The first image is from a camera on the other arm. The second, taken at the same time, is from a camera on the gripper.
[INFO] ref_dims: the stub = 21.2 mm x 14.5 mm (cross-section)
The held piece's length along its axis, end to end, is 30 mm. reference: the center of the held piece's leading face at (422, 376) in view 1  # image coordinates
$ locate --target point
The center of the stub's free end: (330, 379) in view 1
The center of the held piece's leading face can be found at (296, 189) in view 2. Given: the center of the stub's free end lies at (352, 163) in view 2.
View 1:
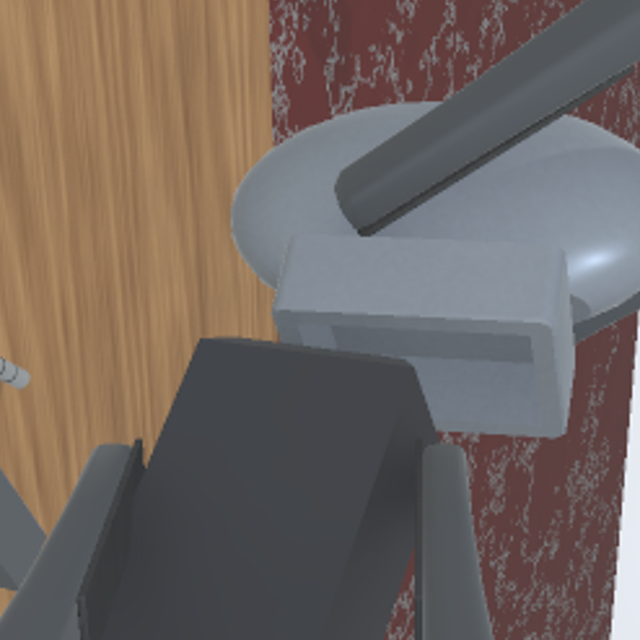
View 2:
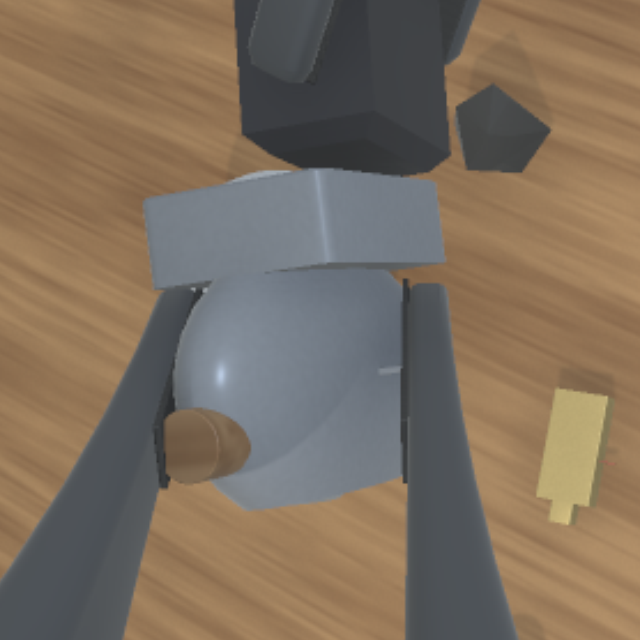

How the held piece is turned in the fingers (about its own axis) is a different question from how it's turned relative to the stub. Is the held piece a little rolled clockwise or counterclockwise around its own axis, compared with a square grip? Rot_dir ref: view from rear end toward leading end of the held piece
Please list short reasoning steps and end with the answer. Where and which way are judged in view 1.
Across its leading end, its midline runs from (288, 368) to (560, 384)
Square in the fingers, that would run from (310, 400) to (544, 349)
So it's rolled about 24° counterclockwise
Answer: Counterclockwise
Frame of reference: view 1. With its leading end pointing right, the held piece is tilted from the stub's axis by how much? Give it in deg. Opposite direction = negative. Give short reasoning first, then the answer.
Leading end at (422, 376)
20 mm back along its center line: (452, 213)
If it were straight, that would be at (477, 214)
The difference has a component of 24.0 px left
At about 9.86 px/mm, that's 24.0 / 9.86 = 2.4 mm
Its rear end leans asin(2.4 / 20) = 7° that way, so its leading end points right
Answer: +7
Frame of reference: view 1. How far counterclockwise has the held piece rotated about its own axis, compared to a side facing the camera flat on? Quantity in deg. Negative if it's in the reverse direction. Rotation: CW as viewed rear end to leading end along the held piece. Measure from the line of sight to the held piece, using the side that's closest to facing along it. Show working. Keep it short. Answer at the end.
Across its leading end, its midline runs from (288, 368) to (560, 384)
Square to the camera, that would run from (285, 350) to (559, 401)
So it's rolled about 13° clockwise
Answer: -13
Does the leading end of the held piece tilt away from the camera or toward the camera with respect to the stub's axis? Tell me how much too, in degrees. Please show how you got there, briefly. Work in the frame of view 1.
Leading end at (422, 376)
20 mm back along its center line: (452, 213)
If it were straight, that would be at (477, 214)
The difference has a component of 5.9 px away from the camera
At about 5.89 px/mm, that's 5.9 / 5.89 = 1.0 mm
Its rear end leans asin(1.0 / 20) = 3° that way, so its leading end points toward the camera
Answer: Toward, 3°
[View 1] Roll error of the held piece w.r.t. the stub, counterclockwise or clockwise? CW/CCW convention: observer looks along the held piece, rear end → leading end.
Counterclockwise
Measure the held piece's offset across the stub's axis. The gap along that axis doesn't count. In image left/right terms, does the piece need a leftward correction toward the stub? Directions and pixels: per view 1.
Yes
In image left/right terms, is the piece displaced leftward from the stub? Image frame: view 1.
No
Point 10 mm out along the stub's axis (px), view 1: (361, 295)
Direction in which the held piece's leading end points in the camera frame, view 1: [-0.15, 0.86, -0.48]
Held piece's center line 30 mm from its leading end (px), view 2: (332, 485)
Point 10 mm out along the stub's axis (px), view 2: (359, 257)
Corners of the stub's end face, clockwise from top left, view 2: (270, 154), (365, 138), (428, 172), (341, 186)
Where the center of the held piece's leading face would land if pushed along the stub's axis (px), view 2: (293, 153)
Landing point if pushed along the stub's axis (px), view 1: (411, 408)
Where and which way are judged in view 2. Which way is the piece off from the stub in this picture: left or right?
left
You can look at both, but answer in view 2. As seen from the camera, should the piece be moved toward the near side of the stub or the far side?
far
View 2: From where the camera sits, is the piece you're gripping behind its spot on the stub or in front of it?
In front
